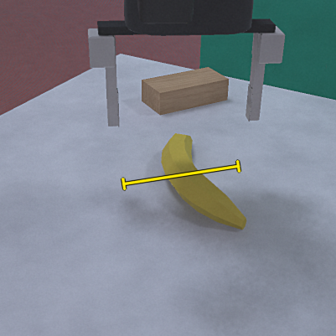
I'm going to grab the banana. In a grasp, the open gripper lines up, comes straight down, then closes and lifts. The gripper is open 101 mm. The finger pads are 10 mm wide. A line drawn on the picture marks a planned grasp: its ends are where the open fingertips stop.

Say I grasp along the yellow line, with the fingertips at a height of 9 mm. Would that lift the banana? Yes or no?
Yes
